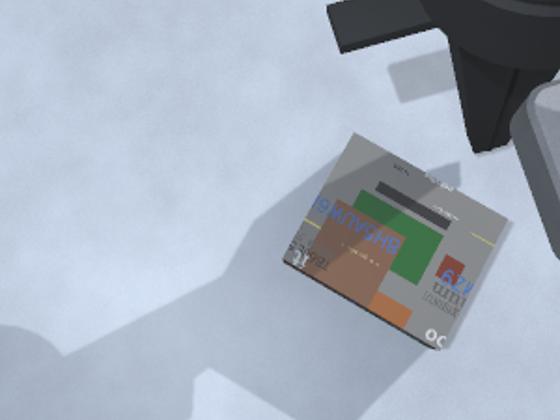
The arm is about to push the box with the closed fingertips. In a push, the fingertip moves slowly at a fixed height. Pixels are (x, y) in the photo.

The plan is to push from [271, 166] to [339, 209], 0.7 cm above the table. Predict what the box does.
It slides along with almost no turn.
